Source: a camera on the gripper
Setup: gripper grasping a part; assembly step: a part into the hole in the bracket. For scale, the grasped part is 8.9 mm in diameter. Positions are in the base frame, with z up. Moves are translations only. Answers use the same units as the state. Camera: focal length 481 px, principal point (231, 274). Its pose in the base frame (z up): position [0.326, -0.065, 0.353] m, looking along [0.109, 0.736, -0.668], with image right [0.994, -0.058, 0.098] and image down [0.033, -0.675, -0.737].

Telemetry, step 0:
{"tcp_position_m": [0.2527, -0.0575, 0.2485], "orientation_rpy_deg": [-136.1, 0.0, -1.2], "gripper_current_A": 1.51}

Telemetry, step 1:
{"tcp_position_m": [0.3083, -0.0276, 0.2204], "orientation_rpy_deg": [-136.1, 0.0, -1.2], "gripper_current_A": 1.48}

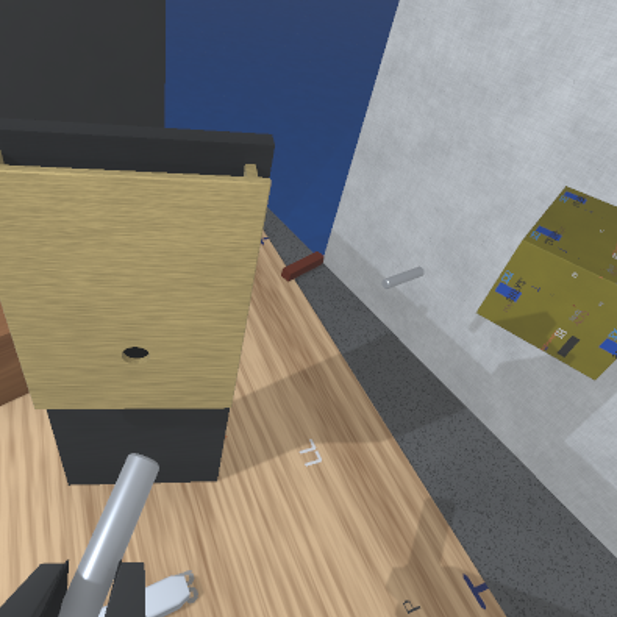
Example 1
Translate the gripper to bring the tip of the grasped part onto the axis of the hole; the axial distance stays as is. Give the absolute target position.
[0.3022, -0.0277, 0.2088]
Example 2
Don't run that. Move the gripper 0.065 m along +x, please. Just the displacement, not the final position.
[0.0650, 0.0000, 0.0000]
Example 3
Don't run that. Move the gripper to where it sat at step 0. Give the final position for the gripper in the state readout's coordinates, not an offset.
[0.2527, -0.0575, 0.2485]
